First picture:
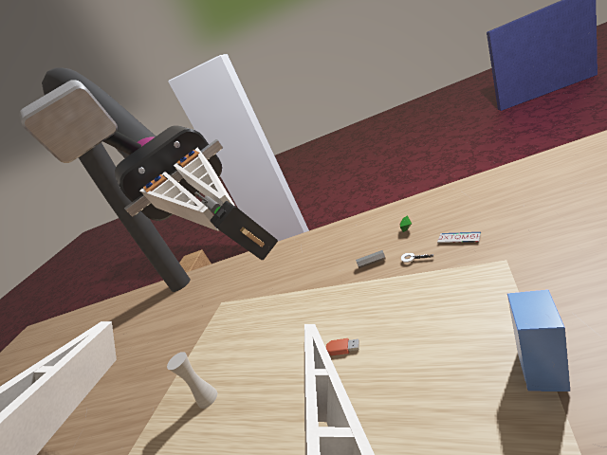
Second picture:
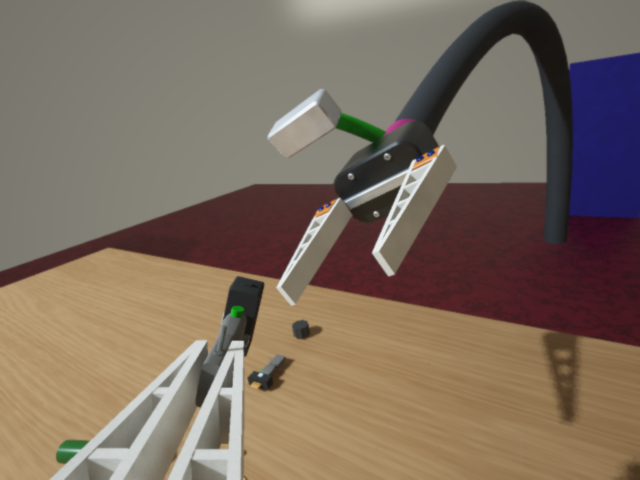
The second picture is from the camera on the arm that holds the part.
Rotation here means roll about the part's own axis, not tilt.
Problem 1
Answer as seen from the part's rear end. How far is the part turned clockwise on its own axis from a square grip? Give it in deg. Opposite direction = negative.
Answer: +13
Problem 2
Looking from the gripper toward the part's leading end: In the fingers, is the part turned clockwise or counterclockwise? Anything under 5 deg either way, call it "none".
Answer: clockwise
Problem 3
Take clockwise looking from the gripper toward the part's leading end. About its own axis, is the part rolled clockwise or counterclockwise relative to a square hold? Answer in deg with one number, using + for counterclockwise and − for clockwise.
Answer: -13
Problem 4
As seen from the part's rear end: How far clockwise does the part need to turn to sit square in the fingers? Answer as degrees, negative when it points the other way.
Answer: -13
